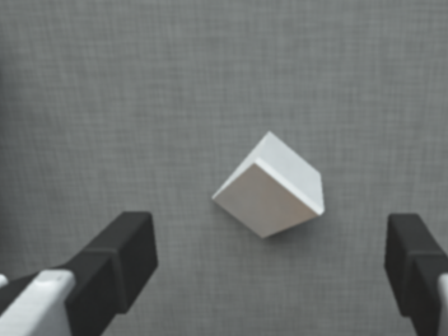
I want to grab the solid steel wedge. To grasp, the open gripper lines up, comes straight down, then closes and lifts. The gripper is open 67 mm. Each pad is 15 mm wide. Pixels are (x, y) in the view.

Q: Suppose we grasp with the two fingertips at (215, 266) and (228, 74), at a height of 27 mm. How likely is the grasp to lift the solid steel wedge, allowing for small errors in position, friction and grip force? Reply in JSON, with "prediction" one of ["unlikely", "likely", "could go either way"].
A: {"prediction": "unlikely"}
